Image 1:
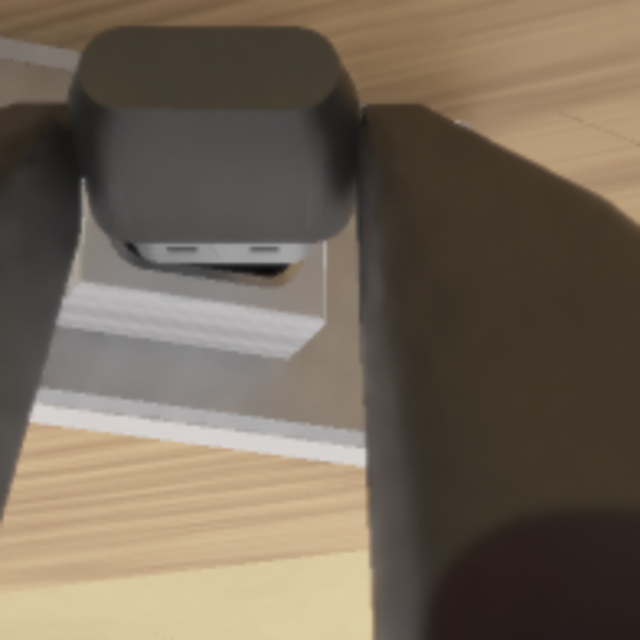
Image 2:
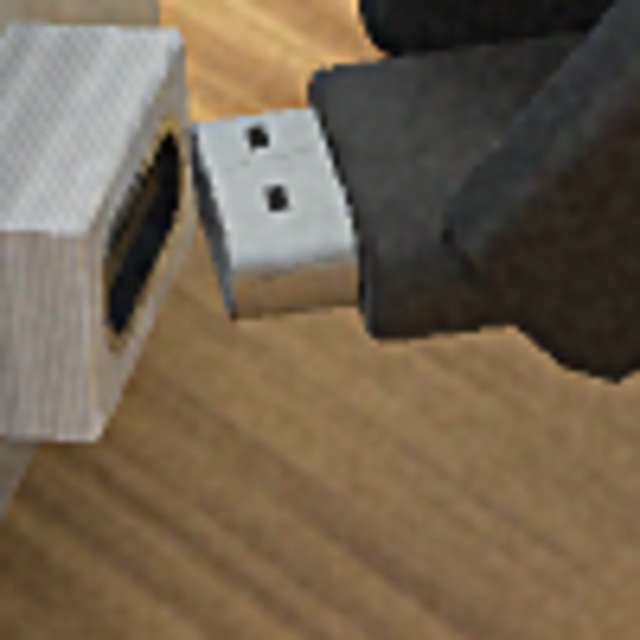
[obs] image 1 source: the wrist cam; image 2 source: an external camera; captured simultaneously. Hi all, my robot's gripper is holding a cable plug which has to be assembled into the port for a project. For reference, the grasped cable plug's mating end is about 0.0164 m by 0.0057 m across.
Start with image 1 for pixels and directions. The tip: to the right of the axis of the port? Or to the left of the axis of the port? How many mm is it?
0.5 mm right
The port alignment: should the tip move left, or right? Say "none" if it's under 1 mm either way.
none
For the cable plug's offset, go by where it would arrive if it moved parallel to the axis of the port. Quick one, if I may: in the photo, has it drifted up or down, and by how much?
Down, 1.2 mm
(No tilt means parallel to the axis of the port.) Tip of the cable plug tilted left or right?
Right
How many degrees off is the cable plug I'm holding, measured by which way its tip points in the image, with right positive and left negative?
21°
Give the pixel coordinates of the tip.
x=225, y=234
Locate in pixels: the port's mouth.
x=206, y=237
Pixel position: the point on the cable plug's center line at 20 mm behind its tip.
x=215, y=137
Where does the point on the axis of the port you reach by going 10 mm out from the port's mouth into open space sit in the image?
x=242, y=195
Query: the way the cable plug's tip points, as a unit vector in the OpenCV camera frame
[0.04, 0.52, 0.85]
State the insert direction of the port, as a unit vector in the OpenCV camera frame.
[-0.32, 0.49, 0.81]
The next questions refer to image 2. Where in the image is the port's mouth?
x=143, y=231
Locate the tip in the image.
x=208, y=221
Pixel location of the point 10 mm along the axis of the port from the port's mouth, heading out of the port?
x=320, y=241
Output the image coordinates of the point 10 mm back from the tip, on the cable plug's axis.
x=387, y=197
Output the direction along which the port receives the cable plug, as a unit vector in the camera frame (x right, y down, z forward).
[-0.96, -0.04, 0.27]
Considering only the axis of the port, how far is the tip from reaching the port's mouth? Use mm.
3.9 mm
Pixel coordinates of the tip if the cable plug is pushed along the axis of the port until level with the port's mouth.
x=139, y=217
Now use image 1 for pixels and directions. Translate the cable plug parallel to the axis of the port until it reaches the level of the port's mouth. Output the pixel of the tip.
x=211, y=250
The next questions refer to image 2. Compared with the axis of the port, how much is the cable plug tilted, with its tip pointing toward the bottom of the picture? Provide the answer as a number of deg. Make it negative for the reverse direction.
11
